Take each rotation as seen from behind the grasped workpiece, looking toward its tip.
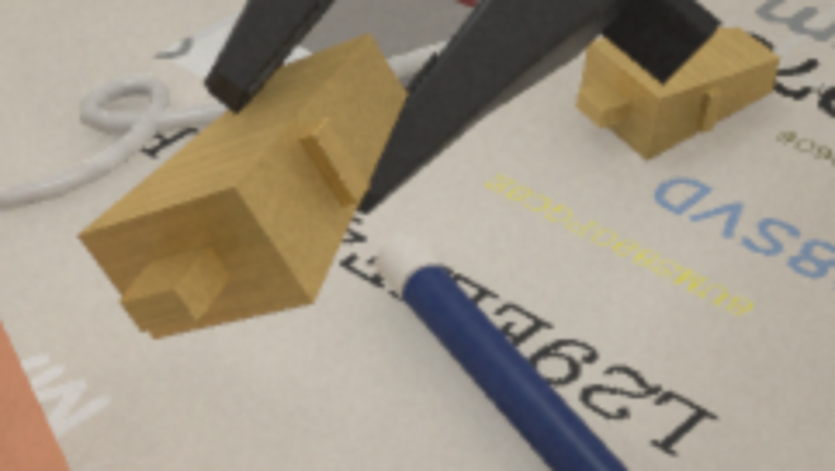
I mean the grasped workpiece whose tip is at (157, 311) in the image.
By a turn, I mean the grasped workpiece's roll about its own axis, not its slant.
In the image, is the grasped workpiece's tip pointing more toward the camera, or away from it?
Toward

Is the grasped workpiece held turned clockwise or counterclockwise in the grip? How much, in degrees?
Counterclockwise, 26°
